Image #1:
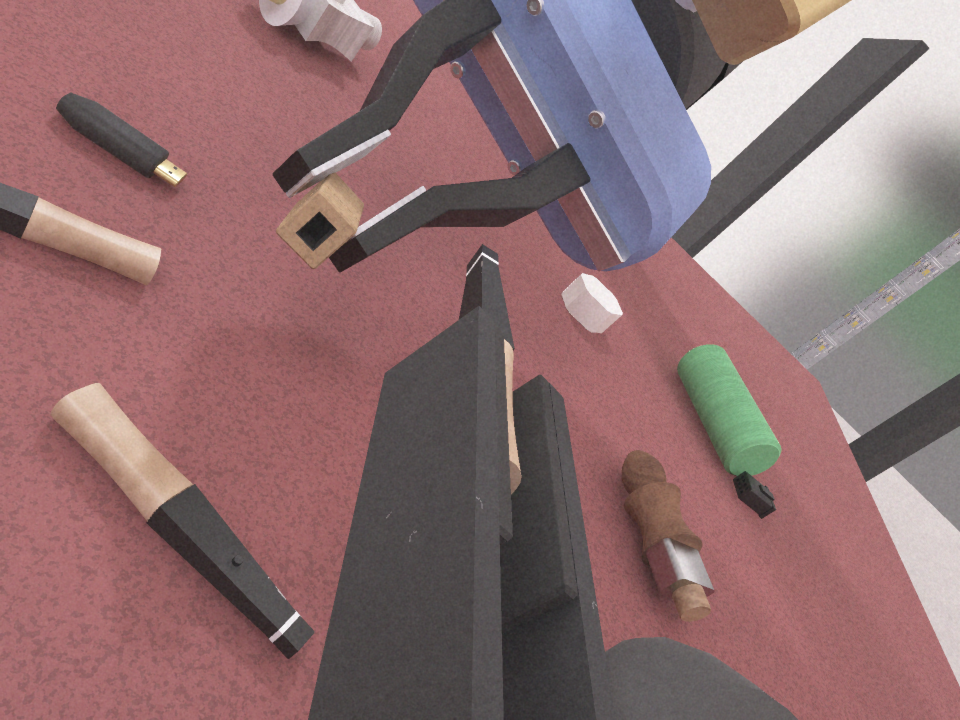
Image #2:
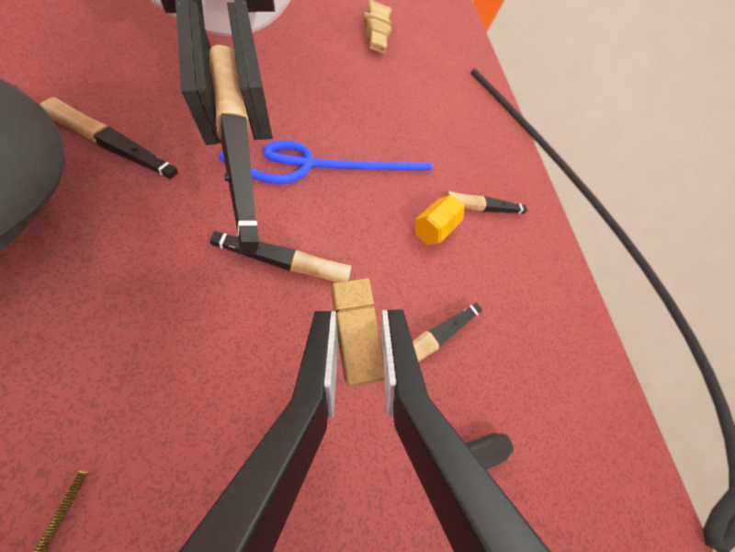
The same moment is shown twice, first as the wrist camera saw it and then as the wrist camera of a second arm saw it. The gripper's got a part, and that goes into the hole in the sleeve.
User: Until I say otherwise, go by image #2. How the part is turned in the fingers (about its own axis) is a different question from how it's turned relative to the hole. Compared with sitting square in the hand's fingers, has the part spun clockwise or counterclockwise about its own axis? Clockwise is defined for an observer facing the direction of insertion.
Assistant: Counterclockwise
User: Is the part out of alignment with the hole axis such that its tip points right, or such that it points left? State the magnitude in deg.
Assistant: Right, 3°
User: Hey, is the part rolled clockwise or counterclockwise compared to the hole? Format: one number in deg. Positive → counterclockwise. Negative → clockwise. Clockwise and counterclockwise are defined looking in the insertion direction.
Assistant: 17
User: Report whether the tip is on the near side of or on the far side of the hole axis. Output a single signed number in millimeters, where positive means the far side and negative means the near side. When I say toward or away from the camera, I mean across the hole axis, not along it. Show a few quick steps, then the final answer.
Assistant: Image #2: tip at (249, 247), hole at (348, 284)
Image #1: tip at (482, 259), hole at (316, 231)
Let g be the gap along the axis, d the offset away from image #2's camera, and s the offset to the right in image #2
s ≈ -24.3 mm
In image #2 it looks 12.0 mm out along the axis: 0.99 g - 0.17 d - 0.02 s = 12.0
In image #1 it looks -10.9 mm out along the axis: 0.25 g + 0.91 d - 0.32 s = -10.9
Solving: g = 7.7 mm, d = -22.6 mm
Final answer: -22.6
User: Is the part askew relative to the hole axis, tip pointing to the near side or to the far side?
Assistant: Near side
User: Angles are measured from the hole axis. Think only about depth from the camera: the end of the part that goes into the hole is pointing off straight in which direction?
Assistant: Toward the camera
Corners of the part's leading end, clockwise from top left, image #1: (482, 243), (498, 253), (482, 274), (466, 264)
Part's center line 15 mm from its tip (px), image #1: (482, 293)
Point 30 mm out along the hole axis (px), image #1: (294, 272)
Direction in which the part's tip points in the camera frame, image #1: [0.01, -0.54, 0.84]
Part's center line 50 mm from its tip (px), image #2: (228, 96)
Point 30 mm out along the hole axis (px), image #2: (334, 195)
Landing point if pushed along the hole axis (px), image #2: (252, 280)
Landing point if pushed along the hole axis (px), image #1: (478, 249)
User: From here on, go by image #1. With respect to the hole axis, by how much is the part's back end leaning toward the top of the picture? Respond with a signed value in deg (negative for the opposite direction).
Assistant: -9
